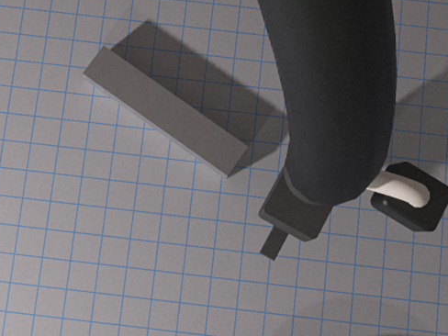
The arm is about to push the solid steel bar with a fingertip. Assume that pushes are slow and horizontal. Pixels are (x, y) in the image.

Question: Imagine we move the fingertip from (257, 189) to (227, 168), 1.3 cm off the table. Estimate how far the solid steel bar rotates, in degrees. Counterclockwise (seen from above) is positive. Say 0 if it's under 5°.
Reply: 0
